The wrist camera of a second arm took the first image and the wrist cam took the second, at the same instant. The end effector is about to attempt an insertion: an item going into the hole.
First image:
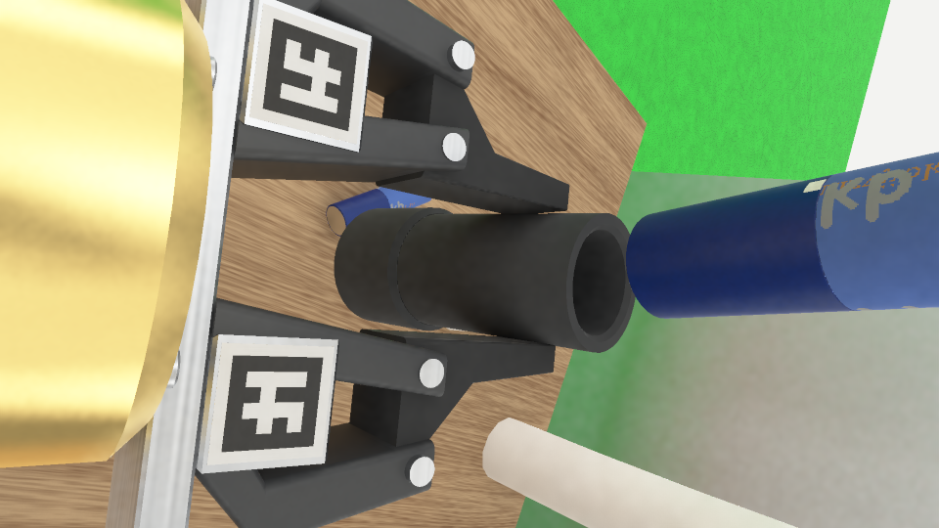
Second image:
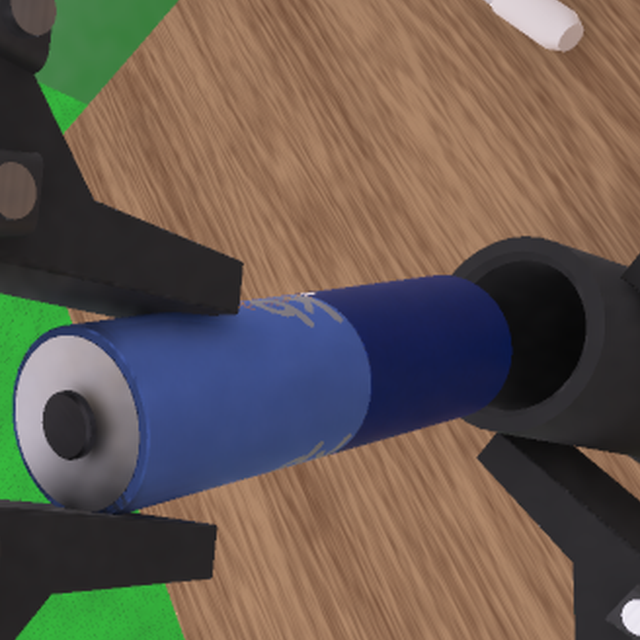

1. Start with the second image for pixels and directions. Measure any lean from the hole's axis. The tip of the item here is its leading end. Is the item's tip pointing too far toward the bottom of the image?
No
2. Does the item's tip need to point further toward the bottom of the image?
Yes
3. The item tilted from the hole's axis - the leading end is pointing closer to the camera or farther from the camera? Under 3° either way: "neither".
Farther
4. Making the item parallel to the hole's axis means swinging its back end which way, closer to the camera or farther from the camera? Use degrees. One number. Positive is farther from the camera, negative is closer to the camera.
10
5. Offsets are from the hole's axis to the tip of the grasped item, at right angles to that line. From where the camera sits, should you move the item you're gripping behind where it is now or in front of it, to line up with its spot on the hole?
In front
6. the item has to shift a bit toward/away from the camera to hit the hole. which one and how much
toward, 1.3 mm
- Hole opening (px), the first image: (604, 283)
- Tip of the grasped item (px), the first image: (660, 265)
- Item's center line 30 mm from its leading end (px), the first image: (845, 242)
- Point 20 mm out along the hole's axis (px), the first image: (714, 291)
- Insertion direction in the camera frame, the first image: [-0.74, -0.05, 0.67]
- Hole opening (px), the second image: (509, 334)
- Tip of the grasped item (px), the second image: (444, 346)
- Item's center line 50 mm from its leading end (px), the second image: (182, 401)
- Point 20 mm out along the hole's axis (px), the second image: (412, 309)
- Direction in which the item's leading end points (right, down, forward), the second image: [0.75, -0.13, 0.65]
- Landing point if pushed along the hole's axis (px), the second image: (493, 358)
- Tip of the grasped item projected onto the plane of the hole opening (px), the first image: (605, 262)
